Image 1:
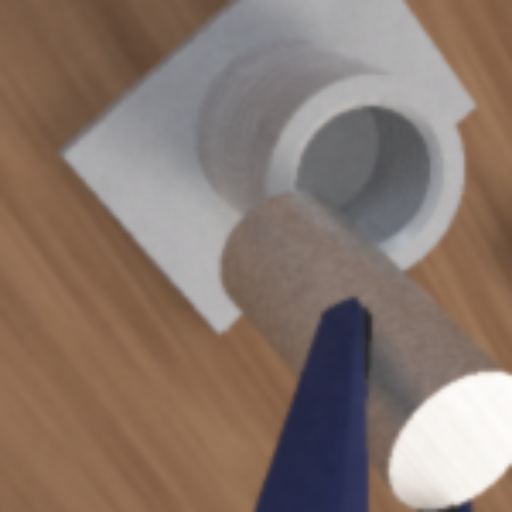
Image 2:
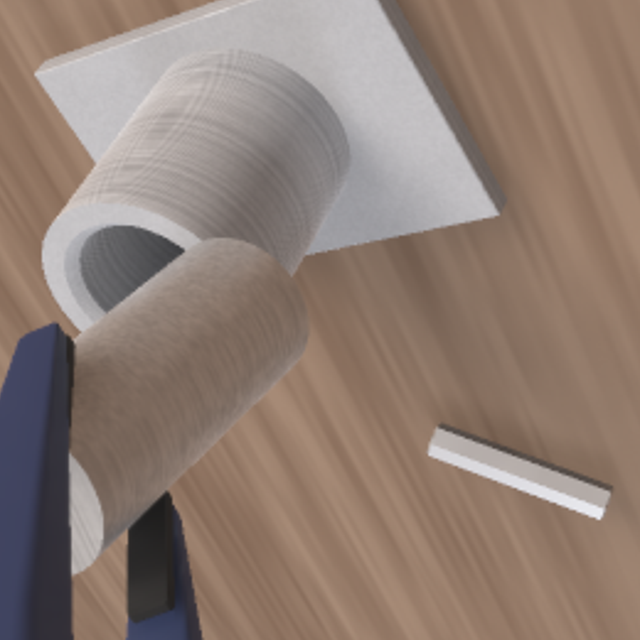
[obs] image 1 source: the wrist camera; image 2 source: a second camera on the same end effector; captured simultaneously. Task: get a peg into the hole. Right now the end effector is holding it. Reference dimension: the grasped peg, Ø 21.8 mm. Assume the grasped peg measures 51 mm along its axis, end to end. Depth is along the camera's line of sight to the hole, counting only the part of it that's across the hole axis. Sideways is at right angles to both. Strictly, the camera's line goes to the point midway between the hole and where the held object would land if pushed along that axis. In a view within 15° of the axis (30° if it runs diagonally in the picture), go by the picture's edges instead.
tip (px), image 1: [283, 253]
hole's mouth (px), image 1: [368, 180]
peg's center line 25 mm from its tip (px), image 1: [363, 338]
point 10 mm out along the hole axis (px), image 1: [394, 195]
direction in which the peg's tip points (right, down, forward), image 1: [-0.52, -0.52, 0.68]
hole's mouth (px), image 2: [145, 294]
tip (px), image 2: [238, 310]
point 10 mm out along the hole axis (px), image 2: [115, 340]
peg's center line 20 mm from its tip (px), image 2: [163, 376]
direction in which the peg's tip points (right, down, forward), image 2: [0.53, -0.45, 0.72]
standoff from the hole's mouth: 4.5 mm
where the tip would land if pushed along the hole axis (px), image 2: [251, 289]
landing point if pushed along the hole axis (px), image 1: [273, 245]
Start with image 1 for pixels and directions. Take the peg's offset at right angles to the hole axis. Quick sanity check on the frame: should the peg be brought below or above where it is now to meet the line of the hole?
Above
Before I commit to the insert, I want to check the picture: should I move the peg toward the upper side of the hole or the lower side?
Move it toward the upper side in the picture.
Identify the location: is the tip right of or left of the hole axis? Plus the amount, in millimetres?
16.3 mm left
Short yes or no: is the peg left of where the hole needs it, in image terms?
Yes
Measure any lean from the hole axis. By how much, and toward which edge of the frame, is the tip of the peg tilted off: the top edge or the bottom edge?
14° toward the top edge
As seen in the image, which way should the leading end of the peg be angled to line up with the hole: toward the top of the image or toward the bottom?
bottom
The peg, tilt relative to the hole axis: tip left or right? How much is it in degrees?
7° left
